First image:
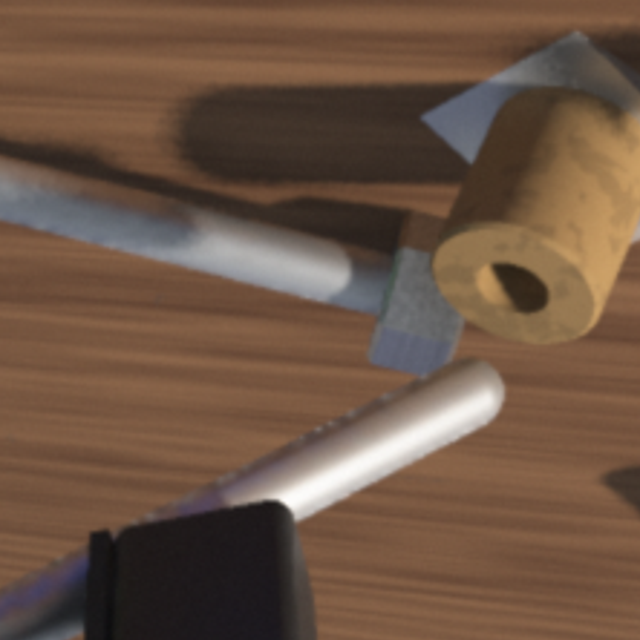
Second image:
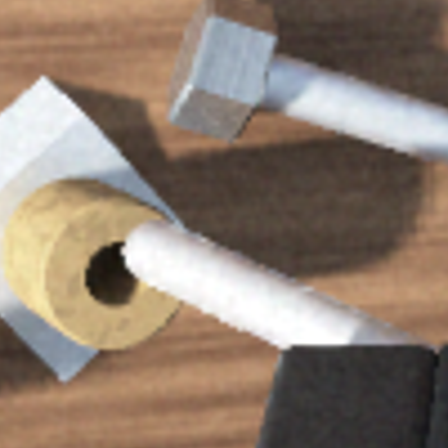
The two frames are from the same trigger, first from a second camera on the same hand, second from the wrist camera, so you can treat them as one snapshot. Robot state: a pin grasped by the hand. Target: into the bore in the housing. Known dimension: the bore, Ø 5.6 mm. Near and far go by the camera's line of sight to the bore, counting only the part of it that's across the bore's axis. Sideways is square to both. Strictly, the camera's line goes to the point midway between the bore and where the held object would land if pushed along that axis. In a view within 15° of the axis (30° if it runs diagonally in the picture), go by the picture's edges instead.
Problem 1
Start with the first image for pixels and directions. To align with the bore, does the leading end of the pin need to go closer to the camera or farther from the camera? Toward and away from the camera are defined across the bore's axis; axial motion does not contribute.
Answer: closer

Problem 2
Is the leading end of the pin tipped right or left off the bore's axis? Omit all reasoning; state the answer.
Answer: right

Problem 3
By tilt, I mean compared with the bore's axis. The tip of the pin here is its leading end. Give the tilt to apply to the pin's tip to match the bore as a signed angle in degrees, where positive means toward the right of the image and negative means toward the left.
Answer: -33.0°

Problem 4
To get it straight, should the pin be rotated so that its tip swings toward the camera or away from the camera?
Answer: Toward the camera

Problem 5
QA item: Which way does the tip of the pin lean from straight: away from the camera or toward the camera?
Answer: The tip leans 4.7° away from the camera.

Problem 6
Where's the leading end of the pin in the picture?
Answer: (494, 379)

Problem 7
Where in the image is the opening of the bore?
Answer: (513, 288)

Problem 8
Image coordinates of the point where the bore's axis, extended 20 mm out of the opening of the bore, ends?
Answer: (418, 502)

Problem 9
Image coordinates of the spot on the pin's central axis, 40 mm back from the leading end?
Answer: (38, 611)

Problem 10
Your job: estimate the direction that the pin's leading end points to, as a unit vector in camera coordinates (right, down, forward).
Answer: [0.83, -0.43, 0.36]

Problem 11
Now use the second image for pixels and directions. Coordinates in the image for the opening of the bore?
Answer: (117, 274)

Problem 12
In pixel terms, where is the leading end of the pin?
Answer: (134, 240)

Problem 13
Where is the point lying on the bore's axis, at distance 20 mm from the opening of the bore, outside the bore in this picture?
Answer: (189, 317)

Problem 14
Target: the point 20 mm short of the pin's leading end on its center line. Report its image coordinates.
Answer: (317, 327)

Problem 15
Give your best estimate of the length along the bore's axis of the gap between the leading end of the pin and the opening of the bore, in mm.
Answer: 6 mm

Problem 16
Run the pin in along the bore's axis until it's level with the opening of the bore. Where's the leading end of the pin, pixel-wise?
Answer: (115, 230)

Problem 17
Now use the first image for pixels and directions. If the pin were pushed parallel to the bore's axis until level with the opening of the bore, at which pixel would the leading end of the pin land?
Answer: (519, 322)

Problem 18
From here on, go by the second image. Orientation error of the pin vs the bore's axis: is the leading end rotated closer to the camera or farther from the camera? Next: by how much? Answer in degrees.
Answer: closer, 33.2 deg
